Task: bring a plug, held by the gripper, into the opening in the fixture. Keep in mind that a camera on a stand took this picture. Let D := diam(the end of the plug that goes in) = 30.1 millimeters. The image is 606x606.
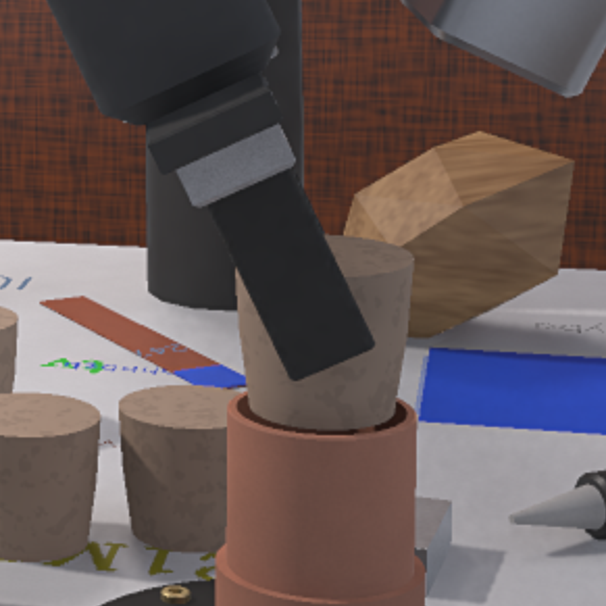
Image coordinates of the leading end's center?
[321, 407]
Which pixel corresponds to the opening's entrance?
[321, 409]
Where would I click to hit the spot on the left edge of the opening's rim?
[236, 405]
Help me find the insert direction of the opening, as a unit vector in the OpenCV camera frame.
[0.03, 0.99, 0.15]
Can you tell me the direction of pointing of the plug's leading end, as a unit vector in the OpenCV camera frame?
[0.03, 0.99, 0.16]
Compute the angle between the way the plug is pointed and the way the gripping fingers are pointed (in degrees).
25
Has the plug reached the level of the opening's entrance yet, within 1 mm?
Yes
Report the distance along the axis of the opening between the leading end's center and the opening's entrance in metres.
0.000 m
